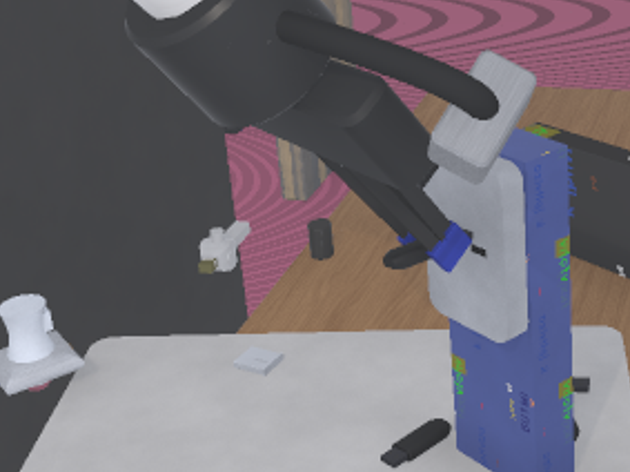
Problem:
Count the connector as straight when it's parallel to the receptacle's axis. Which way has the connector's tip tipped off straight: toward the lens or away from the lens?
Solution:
Toward the lens, by 4.4°.

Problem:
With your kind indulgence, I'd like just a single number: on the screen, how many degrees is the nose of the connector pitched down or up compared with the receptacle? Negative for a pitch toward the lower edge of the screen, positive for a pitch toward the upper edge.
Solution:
-2.9°

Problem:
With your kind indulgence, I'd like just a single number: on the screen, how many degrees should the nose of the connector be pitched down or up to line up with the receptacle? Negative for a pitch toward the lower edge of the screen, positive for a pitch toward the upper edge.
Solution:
+2.9°

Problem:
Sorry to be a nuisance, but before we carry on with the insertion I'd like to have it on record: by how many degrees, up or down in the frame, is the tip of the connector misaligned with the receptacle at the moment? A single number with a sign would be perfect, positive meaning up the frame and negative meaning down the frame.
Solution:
-2.9°

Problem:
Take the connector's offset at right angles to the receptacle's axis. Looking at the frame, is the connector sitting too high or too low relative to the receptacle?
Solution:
Too high

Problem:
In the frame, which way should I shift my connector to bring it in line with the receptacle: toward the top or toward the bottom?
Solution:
bottom

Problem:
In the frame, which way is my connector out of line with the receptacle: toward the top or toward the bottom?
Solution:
top
